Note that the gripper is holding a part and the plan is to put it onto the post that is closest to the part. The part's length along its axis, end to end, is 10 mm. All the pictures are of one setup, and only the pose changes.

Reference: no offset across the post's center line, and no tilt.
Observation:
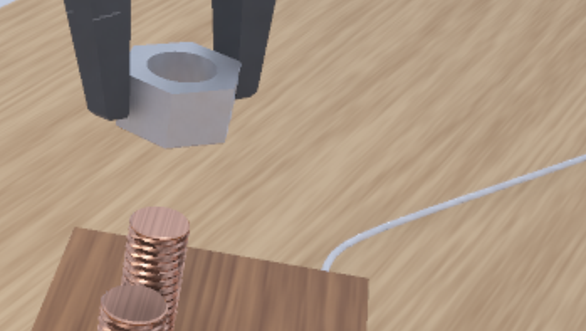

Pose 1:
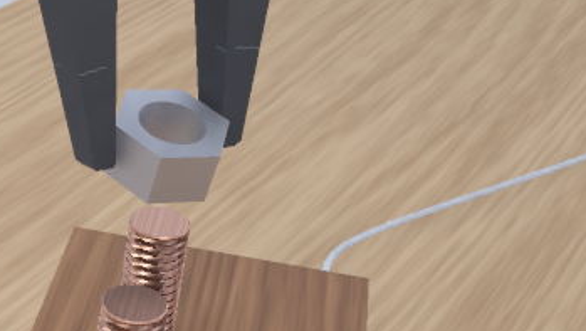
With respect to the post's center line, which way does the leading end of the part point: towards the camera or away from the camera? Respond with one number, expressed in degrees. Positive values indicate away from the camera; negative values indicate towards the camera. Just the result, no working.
7
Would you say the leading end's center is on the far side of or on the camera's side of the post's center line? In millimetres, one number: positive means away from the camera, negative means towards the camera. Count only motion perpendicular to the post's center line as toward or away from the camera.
-2.2
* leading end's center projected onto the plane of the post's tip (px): (150, 226)

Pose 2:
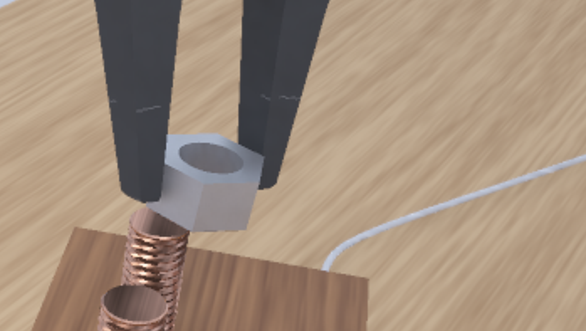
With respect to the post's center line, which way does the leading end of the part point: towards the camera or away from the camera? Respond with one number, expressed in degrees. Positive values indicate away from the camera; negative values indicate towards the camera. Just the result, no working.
-3
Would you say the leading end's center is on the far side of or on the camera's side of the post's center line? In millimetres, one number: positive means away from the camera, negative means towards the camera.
4.7
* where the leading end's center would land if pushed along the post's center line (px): (197, 213)

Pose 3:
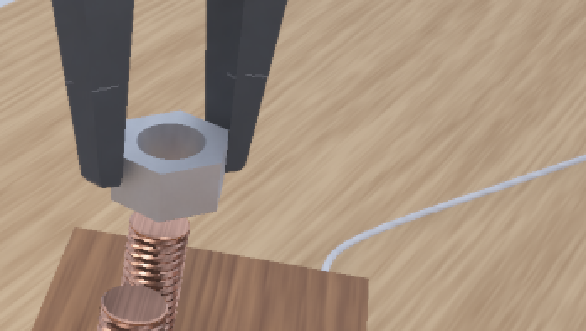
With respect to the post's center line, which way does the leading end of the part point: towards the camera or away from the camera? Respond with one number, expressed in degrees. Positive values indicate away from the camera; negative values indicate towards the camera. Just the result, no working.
3
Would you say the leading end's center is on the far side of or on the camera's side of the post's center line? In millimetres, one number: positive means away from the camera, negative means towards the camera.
-1.6
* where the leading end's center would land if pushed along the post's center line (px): (162, 226)

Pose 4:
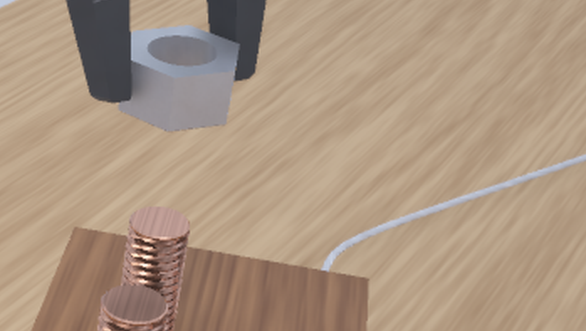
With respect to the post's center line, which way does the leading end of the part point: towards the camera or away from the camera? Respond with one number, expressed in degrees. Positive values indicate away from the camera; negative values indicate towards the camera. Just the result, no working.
1
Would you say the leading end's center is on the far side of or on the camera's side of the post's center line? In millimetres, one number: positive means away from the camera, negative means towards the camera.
4.9
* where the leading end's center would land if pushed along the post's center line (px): (160, 207)
